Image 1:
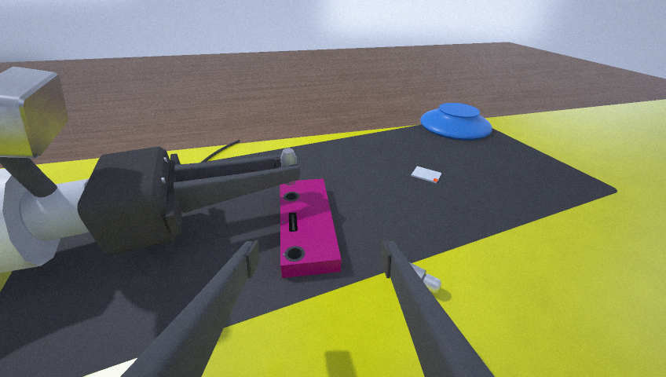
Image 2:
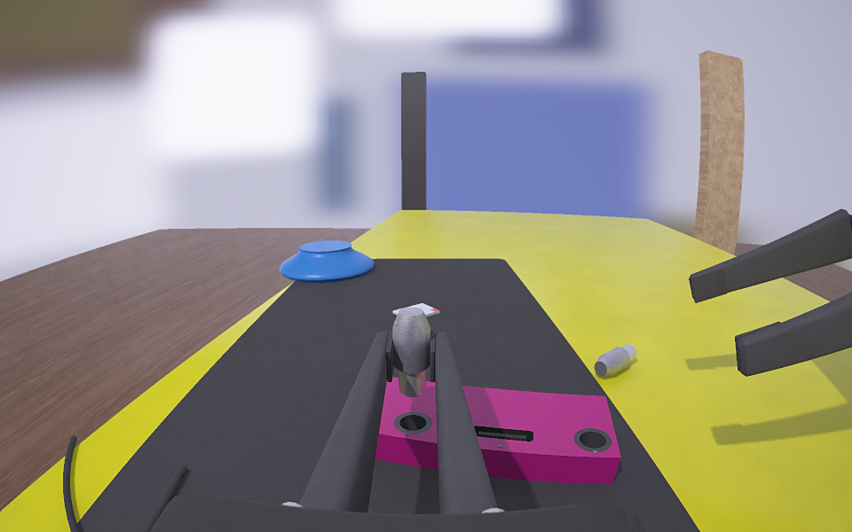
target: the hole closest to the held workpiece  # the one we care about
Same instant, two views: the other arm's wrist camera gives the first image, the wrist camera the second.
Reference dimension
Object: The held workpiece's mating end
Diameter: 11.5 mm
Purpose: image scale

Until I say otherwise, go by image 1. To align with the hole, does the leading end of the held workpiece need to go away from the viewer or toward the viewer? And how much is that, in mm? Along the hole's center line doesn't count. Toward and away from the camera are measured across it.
0 mm
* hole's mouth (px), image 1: (291, 196)
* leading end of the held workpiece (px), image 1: (290, 183)
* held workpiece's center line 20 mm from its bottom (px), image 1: (289, 166)
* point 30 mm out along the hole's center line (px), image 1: (289, 171)
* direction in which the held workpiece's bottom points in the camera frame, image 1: [-0.01, 0.80, 0.59]
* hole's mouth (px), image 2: (413, 422)
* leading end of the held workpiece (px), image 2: (412, 392)
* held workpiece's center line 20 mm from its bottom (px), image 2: (411, 351)
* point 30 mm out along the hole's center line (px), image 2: (412, 364)
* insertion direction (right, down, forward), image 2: [0.00, 0.97, 0.25]
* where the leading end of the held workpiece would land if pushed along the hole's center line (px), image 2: (413, 422)
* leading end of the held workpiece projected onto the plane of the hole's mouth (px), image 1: (291, 196)
